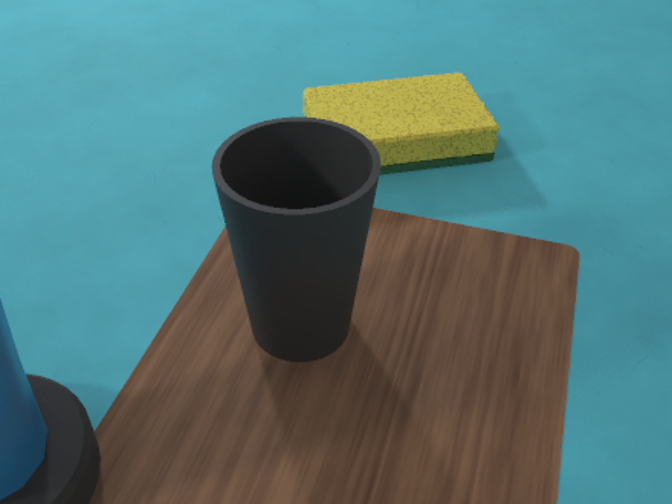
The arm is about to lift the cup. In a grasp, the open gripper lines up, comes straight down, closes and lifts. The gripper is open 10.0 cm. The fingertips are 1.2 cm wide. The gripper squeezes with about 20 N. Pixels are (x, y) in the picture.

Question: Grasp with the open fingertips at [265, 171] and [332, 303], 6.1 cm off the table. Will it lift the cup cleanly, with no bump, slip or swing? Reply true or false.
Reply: true
